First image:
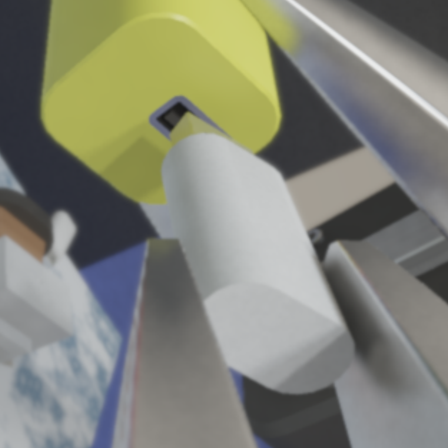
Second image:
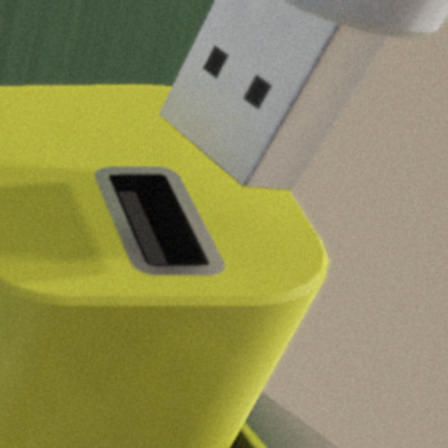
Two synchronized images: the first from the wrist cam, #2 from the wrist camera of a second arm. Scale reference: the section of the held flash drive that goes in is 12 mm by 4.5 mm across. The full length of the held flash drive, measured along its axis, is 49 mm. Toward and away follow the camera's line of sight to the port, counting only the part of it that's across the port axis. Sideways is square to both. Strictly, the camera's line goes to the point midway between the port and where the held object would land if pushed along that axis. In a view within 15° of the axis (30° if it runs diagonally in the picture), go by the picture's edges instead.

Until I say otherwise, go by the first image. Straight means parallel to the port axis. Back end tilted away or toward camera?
toward

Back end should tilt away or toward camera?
away

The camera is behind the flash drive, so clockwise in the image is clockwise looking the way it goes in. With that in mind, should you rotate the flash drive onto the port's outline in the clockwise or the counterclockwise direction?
Rotate it in the clockwise direction.

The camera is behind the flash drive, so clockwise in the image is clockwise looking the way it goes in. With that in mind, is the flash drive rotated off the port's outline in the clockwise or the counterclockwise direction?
It's rotated off in the counterclockwise direction.

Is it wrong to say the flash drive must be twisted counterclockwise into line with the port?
Yes

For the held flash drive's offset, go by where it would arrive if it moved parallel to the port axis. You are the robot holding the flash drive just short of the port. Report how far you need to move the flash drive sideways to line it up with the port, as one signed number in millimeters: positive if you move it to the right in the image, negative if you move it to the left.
-2.4 mm

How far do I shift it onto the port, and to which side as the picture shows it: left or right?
2.4 mm to the left

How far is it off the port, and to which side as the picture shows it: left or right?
2.4 mm to the right

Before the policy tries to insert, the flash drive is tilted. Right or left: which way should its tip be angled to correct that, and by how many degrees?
Right, 5 degrees

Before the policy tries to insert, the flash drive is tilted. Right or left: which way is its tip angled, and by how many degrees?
Left, 5 degrees

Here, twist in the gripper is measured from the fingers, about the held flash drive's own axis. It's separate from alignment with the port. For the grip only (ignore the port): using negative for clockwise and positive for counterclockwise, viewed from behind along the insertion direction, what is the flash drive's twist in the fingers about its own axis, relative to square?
-30°

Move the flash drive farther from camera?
Yes
